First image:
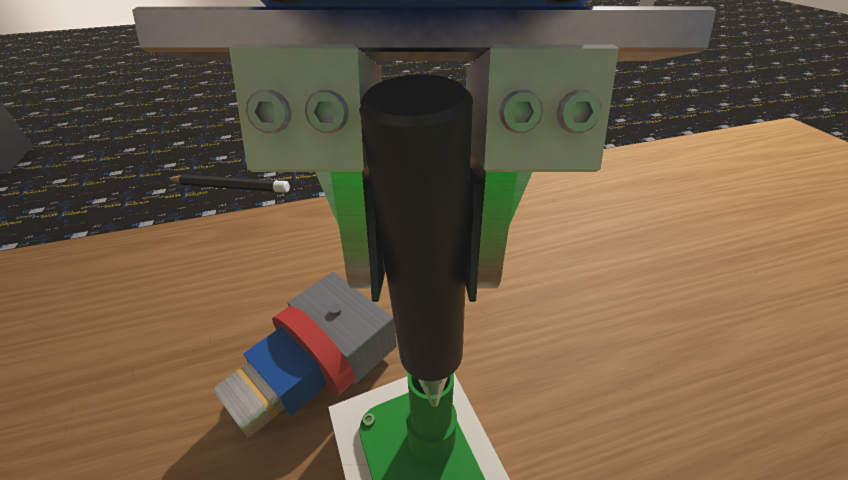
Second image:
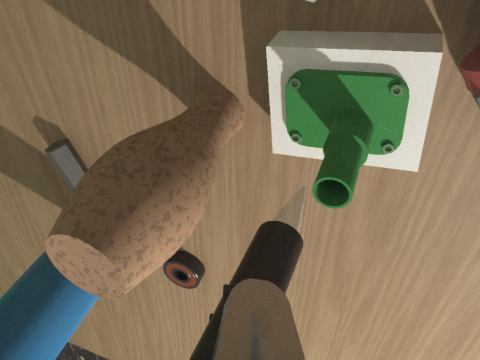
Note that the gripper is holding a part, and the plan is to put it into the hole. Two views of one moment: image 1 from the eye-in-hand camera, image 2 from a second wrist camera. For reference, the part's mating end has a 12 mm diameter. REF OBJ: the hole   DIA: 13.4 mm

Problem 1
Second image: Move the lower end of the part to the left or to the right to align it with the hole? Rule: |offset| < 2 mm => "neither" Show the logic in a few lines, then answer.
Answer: Tip at [302, 188], hole at [331, 193]
Gap along the axis ≈ 3.9 mm
Pushed straight in, it lands at [305, 182]
Its miss has a component of 28.5 px to the left
Scale that way ≈ 2.56 px/mm
Offset = 28.5 / 2.56 = 11.1 mm
Final answer: Right
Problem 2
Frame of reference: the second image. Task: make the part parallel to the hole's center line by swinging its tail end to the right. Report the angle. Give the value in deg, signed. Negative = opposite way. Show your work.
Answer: Tip at [302, 188]
30 mm back along its center line: [279, 240]
If it were straight, that would be at [280, 242]
The difference has a component of 1.8 px to the left
At about 2.99 px/mm, that's 1.8 / 2.99 = 0.6 mm
Its tail end leans asin(0.6 / 30) = 1° that way, so its tip points to the right
Final answer: +1
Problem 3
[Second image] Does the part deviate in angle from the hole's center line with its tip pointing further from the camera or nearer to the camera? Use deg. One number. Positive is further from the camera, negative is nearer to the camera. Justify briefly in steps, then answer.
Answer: If it were straight, the part would be seen about 41° from end-on
It's seen about 40° from end-on
Its tail end leans 41 - 40 = 1° nearer to the camera, so its tip points further from the camera
Final answer: +1
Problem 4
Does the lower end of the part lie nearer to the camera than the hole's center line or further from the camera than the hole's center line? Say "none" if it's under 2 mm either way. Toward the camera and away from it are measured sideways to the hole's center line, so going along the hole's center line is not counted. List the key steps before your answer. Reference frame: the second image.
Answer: The second image: tip at [302, 188], hole at [331, 193]
The first image: tip at [434, 403], hole at [430, 376]
Let g be the gap along the axis, d the offset away from the second image's camera, and s the offset to the right in the second image
s ≈ -11.1 mm
In the second image it looks 1.6 mm out along the axis: 0.65 g + 0.76 d + 0.04 s = 1.6
In the first image it looks 1.0 mm across the axis (right is positive): 0.99 d - 0.14 s = 1.0
Solving: g = 3.8 mm, d = -0.6 mm
Final answer: none
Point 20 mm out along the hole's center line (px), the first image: [430, 342]
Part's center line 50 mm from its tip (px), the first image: [428, 301]
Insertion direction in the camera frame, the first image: [0.02, 0.75, 0.66]
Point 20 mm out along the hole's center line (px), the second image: [320, 227]
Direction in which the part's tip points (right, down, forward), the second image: [0.37, -0.57, 0.73]
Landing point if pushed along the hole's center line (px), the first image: [434, 408]
